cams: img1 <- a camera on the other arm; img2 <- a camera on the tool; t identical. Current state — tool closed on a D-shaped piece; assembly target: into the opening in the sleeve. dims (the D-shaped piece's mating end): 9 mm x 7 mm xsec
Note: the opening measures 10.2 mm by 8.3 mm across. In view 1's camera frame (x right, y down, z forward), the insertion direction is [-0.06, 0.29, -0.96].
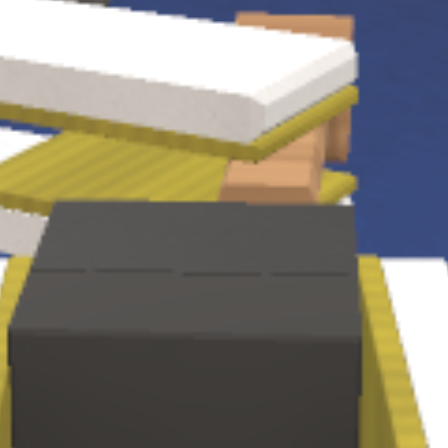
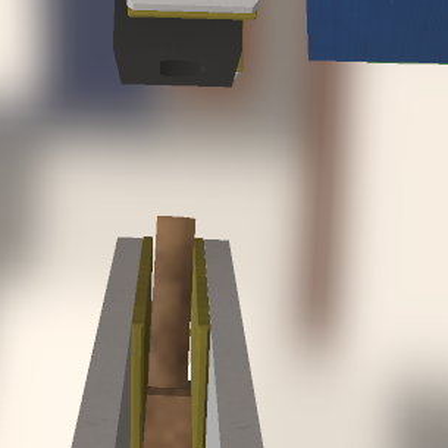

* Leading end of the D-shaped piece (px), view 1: (266, 212)
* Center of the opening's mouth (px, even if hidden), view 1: (203, 339)
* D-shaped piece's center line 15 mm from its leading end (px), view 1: (277, 155)
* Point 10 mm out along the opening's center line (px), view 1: (210, 288)
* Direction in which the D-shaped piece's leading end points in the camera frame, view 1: [-0.11, 0.31, -0.94]
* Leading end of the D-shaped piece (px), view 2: (171, 217)
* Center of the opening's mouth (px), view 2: (177, 68)
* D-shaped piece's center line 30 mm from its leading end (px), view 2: (162, 384)
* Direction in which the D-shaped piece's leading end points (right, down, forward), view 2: [0.05, -0.99, 0.10]
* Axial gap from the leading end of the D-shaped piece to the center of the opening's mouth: 27 mm
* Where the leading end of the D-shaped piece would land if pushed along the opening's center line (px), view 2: (175, 75)
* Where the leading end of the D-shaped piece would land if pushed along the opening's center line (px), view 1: (258, 336)
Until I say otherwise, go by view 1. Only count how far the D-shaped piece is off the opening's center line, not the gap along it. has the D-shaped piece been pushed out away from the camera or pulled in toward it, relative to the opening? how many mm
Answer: pulled in toward the camera, 1 mm
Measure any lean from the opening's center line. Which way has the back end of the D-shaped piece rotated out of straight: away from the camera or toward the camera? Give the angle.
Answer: Toward the camera, 2°
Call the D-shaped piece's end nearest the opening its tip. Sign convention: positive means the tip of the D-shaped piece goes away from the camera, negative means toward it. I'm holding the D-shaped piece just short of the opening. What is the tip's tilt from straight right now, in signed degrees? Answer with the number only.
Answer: 2
